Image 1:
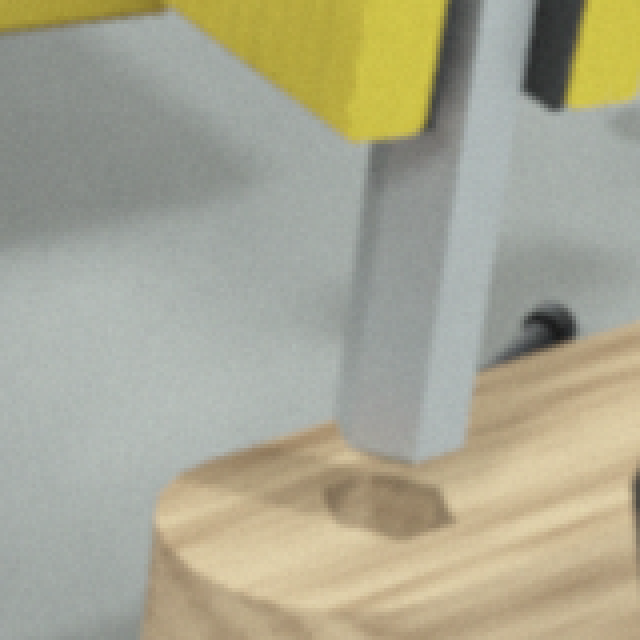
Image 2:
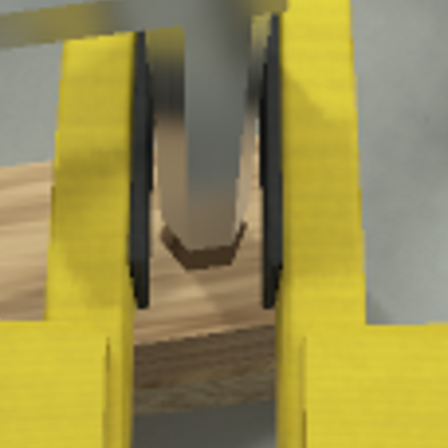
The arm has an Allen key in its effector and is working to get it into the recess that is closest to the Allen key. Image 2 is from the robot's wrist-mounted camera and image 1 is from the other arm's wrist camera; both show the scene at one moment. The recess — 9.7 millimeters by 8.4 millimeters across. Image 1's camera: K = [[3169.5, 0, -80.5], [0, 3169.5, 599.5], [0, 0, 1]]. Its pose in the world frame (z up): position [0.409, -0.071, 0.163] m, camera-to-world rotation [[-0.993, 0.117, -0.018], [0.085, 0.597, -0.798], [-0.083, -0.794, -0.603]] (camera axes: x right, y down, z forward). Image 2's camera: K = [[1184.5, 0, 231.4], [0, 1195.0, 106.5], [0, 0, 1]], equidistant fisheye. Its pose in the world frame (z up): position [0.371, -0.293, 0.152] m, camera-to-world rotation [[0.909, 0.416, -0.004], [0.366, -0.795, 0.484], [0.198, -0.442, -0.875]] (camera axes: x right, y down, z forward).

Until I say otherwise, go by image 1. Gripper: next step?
It's lined up and straight, so slide it straight in.
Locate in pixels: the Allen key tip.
[397, 437]
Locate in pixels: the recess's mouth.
[387, 505]
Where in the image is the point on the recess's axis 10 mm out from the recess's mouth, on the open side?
[407, 374]
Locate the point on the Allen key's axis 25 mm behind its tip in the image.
[448, 87]
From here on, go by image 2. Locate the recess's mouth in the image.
[202, 231]
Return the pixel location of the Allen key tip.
[204, 213]
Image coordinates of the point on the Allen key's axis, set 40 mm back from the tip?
[208, 26]
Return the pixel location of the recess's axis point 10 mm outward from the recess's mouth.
[203, 197]
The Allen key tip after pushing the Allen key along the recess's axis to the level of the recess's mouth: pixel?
[204, 230]
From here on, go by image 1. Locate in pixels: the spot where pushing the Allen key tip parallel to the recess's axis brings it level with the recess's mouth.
[386, 506]
